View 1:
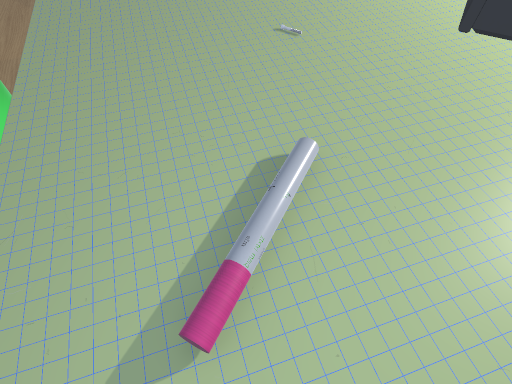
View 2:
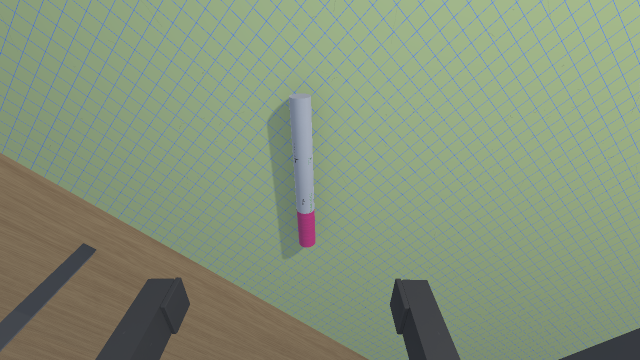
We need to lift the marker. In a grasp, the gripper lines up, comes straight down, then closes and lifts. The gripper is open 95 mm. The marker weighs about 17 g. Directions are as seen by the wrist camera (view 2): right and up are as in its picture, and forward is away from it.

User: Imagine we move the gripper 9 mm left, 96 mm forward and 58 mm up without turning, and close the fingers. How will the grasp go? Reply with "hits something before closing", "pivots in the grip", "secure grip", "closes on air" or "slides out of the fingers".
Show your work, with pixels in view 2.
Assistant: Open fingertips: (233, 170) and (350, 171)
Their height above the table: 14 mm
Way in: clear.
The fingers overlap it by 2 mm from their tips.
They meet a corner or a slope.
That's too steep for friction to hold.
Answer: slides out of the fingers

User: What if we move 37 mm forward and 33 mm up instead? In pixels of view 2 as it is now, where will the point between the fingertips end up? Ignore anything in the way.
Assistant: (296, 210)

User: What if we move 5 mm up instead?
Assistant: (289, 280)

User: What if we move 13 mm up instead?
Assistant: (289, 262)

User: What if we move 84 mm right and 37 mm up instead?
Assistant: (471, 211)

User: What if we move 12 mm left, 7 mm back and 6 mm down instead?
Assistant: (260, 311)

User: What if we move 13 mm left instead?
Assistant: (262, 291)
